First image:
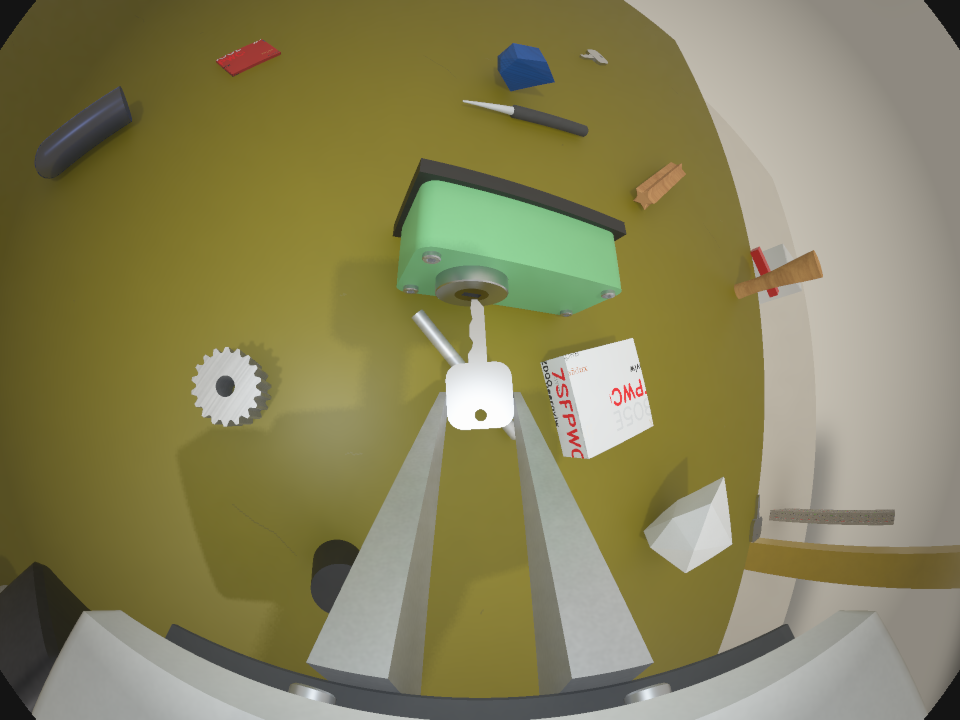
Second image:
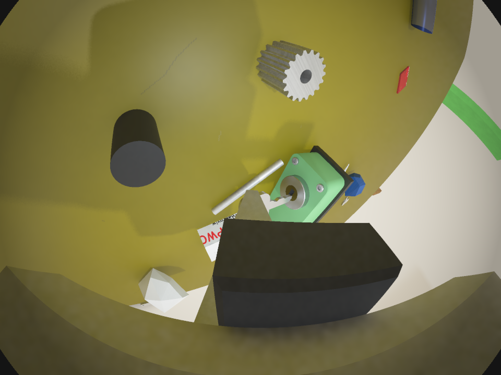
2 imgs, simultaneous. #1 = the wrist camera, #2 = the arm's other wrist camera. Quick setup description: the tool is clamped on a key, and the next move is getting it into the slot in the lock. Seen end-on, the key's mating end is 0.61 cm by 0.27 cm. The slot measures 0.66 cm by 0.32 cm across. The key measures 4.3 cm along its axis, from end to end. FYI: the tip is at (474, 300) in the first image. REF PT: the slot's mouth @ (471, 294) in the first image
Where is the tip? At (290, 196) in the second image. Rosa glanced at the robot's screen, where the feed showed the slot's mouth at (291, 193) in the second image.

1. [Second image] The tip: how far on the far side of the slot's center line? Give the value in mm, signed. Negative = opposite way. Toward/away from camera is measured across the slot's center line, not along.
-1
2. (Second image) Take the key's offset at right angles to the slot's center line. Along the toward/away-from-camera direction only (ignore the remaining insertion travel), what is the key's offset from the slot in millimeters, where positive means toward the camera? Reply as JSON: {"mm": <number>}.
{"mm": 1}
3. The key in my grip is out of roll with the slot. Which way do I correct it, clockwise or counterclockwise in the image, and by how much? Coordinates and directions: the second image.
Clockwise, by 23°.
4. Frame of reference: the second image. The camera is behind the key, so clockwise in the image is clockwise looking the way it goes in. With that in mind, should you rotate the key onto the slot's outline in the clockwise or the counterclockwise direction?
Rotate it in the clockwise direction.
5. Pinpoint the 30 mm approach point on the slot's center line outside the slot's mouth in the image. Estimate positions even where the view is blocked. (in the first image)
(470, 380)
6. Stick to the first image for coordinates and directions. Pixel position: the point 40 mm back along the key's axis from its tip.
(481, 419)
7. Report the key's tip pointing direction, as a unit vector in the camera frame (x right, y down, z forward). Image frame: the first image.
[-0.06, -0.98, 0.20]
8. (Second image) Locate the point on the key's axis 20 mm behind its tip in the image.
(269, 204)
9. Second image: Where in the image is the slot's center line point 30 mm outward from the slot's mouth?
(259, 202)
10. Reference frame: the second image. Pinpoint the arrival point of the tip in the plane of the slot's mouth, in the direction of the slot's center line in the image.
(293, 195)
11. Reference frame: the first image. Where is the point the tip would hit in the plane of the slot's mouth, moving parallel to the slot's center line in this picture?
(474, 292)
